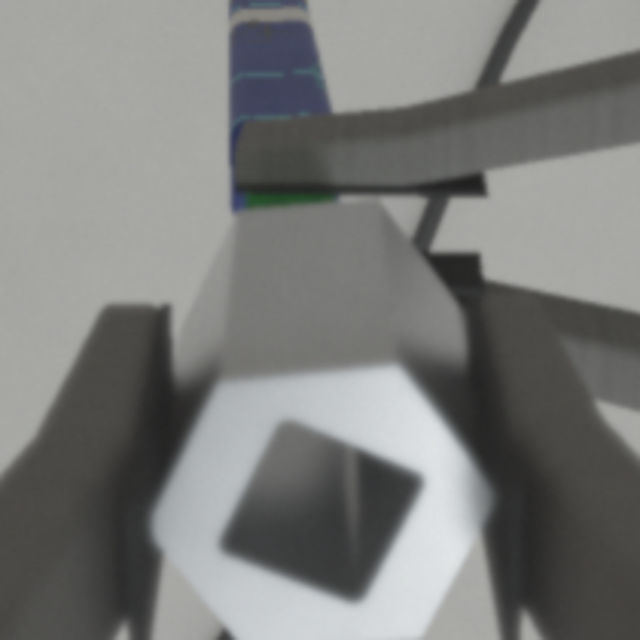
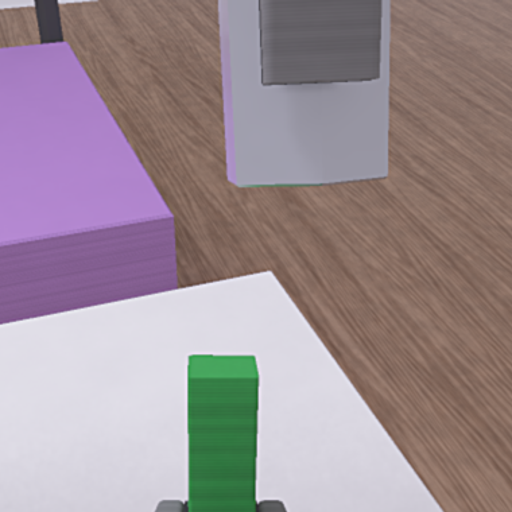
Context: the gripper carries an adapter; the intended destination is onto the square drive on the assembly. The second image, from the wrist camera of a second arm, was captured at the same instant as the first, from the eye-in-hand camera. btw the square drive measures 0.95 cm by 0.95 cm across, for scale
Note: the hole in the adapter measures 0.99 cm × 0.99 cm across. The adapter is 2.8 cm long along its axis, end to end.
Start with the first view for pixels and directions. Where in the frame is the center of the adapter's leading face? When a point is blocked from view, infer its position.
(318, 315)
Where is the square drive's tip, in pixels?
(301, 322)
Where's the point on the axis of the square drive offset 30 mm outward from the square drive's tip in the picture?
(317, 470)
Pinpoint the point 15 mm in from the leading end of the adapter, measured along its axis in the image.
(320, 410)
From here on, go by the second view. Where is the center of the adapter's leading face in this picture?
(304, 180)
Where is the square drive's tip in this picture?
(222, 365)
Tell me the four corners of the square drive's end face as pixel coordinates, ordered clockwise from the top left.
(188, 354), (255, 354), (259, 378), (186, 378)
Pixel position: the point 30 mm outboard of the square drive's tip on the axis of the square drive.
(224, 133)
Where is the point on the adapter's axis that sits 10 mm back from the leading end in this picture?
(302, 93)
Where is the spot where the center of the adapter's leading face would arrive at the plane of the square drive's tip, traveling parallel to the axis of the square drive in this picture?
(295, 367)
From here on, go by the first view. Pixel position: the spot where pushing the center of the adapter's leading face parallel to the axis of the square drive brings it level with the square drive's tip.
(304, 216)
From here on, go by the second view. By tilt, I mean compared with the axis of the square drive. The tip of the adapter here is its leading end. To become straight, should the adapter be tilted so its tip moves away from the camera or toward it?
It should be tilted so its tip moves away from the camera.
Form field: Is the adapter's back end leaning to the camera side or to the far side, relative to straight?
The back end leans 2° to the far side.
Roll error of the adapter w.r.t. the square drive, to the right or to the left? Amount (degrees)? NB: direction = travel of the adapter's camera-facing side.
left, 26 degrees
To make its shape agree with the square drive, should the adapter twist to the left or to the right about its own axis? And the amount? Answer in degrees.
right, 26 degrees
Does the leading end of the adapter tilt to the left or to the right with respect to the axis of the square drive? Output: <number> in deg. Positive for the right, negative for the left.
4
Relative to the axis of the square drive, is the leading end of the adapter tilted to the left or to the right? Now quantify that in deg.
right, 4 degrees
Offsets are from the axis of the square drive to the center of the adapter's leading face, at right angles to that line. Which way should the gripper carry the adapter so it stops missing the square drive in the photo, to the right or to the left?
It should carry it to the left.
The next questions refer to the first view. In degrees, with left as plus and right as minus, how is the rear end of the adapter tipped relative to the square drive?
+3°
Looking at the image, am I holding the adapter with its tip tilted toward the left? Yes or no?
No
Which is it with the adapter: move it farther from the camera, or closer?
Move it farther from the camera, 9.8 mm.
